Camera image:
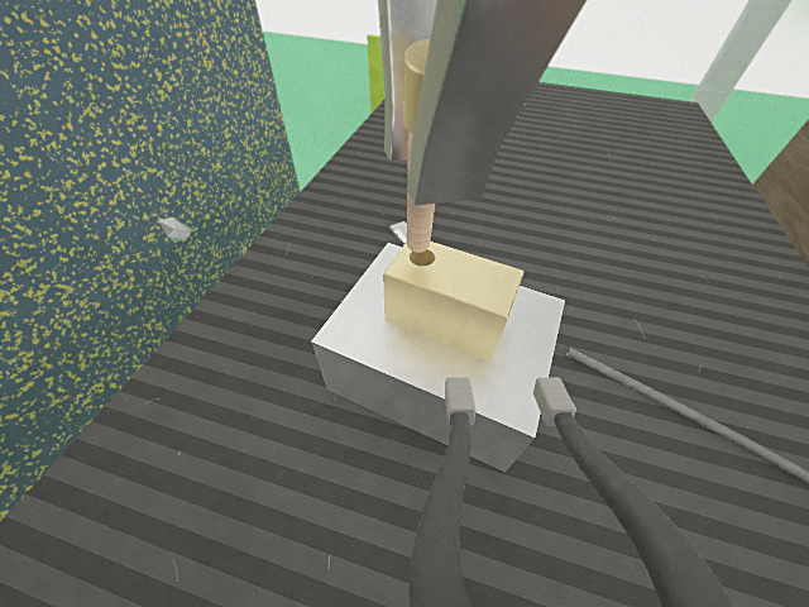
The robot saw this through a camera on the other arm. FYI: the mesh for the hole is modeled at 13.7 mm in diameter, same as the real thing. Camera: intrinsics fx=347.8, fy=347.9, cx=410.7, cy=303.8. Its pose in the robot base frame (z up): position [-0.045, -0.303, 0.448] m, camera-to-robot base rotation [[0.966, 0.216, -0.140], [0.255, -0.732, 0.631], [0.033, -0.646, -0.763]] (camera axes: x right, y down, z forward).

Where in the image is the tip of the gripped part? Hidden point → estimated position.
[418, 243]

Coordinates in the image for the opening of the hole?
[422, 257]

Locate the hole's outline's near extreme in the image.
[421, 266]

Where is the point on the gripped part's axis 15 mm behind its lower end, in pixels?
[419, 226]

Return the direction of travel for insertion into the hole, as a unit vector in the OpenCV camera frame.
[-0.03, 0.65, 0.76]

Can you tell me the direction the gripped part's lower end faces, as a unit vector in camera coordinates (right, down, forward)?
[-0.02, 0.38, 0.93]

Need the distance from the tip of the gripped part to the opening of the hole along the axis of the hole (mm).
9.6

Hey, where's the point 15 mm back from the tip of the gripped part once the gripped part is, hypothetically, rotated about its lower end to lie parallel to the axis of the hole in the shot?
[419, 218]

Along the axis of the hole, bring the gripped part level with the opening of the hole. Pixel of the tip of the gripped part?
[417, 258]

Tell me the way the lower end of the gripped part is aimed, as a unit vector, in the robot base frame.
[-0.07, 0.30, -0.95]

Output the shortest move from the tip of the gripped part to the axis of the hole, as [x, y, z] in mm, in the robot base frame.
[2.2, 1.7, 0.0]

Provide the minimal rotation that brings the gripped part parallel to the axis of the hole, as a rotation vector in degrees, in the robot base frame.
[-18, -4, 0]

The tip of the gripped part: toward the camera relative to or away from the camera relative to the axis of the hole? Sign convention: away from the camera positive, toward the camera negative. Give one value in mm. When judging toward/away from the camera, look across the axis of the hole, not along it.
-1.2

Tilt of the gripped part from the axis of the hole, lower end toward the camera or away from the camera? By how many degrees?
18 deg away

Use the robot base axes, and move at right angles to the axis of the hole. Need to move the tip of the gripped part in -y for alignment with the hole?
No
